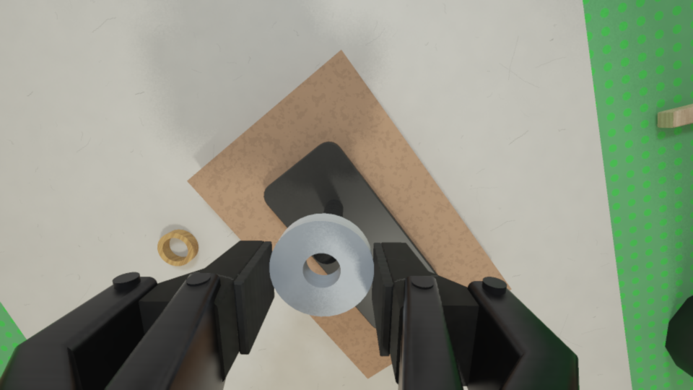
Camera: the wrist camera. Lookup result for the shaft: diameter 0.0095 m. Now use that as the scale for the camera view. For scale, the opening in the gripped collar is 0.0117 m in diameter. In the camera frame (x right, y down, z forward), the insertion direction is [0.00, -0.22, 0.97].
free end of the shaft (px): [326, 251]
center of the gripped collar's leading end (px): [323, 259]
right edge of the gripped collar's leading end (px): [370, 267]
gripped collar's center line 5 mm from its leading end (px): [322, 266]
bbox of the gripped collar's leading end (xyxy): [276, 213, 371, 301]
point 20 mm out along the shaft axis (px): [320, 283]
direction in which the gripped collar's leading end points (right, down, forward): [0.00, -0.22, 0.97]
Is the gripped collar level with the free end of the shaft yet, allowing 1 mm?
yes
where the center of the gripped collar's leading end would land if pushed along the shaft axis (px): [323, 259]
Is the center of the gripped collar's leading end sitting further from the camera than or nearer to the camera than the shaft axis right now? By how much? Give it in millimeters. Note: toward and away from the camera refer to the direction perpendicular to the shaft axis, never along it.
further, 3 mm
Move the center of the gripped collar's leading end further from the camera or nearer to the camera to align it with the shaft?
nearer
